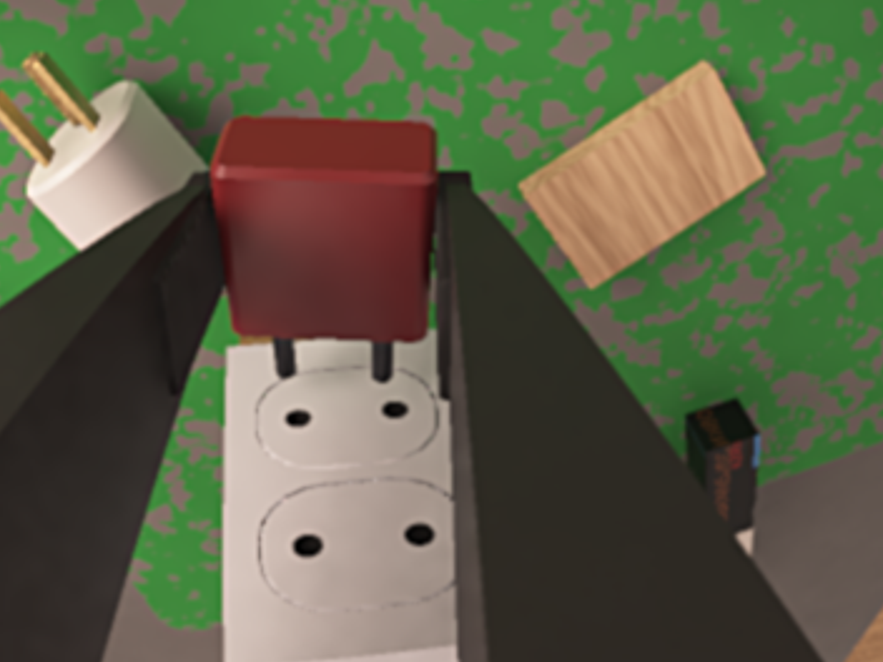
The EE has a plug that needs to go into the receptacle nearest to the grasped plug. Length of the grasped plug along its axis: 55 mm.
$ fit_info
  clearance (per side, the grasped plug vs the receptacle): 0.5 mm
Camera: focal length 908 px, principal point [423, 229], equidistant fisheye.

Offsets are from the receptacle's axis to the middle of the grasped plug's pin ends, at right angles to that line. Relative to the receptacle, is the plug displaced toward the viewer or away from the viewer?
Away from the viewer
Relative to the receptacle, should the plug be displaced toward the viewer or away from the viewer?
Toward the viewer
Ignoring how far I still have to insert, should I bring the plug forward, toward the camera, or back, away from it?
I should bring it forward.
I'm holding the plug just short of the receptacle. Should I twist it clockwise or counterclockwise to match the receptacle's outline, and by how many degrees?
Counterclockwise, 9 degrees.
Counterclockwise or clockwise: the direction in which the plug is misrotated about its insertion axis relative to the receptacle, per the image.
clockwise
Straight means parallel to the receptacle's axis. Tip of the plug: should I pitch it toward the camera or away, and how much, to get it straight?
Toward, 8°
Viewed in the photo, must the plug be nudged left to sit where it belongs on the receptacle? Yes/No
No
